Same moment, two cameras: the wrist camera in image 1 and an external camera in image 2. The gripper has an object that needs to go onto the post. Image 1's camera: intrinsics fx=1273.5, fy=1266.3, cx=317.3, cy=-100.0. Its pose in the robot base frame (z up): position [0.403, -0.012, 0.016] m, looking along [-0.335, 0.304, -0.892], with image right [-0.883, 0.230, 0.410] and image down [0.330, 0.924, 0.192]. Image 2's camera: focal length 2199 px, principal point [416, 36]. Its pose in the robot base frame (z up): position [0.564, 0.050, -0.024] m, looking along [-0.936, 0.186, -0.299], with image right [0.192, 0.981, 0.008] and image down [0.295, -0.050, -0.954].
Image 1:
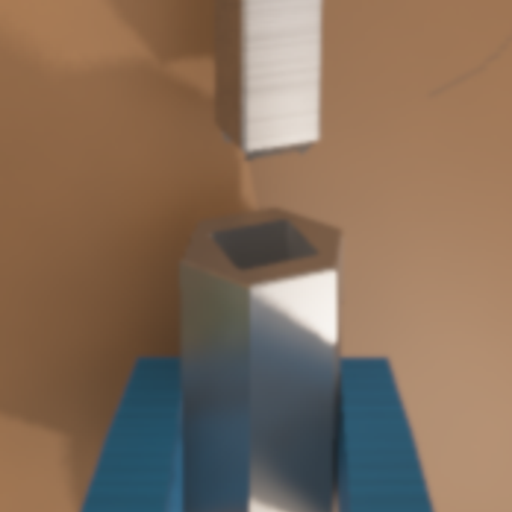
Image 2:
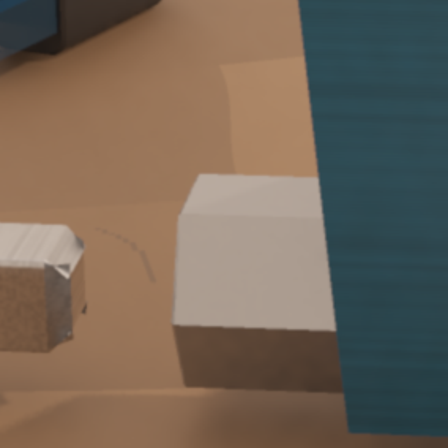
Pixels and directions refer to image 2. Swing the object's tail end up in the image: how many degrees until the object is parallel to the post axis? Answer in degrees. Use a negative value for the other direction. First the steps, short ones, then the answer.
Leading end at [189, 279]
10 mm back along its center line: [295, 283]
If it were straight, that would be at [295, 283]
The difference has a component of 0.5 px up in the image
At about 10.79 px/mm, that's 0.5 / 10.79 = 0.0 mm
Its tail end leans asin(0.0 / 10) = 0° that way
So: 0
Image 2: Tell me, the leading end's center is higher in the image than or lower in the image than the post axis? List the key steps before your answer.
Leading end at [189, 279], post at [78, 289]
Gap along the axis ≈ 11.0 mm
Pushed straight on, it lands at [74, 274]
Its miss has a component of 14.3 px up in the image
Scale that way ≈ 10.67 px/mm
Offset = 14.3 / 10.67 = 1.3 mm
So: higher
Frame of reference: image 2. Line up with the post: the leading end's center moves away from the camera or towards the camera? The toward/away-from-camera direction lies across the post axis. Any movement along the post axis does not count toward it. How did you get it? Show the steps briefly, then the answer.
Image 2: leading end at [189, 279], post at [78, 289]
Image 1: leading end at [263, 243], post at [266, 146]
Let g be the gap along the axis, d the offset away from image 2's camera, and s the offset downward in image 2
s ≈ -1.3 mm
In image 2 it looks 10.3 mm out along the axis: 0.98 g + 0.22 d = 10.3
In image 1 it looks -0.2 mm across the axis (right is positive): 0.69 d - 0.72 s = -0.2
Solving: g = 10.9 mm, d = -1.6 mm
So: away
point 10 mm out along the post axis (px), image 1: [265, 227]
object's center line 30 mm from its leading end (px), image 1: [263, 476]
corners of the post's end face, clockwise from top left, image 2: [85, 235], [88, 309], [70, 344], [67, 267]
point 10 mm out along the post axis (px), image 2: [182, 293]
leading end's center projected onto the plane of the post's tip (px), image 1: [264, 153]
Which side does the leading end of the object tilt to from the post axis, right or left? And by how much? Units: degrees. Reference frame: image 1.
0°
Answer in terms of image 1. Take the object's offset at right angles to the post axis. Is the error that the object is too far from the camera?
No
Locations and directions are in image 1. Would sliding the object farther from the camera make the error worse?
No
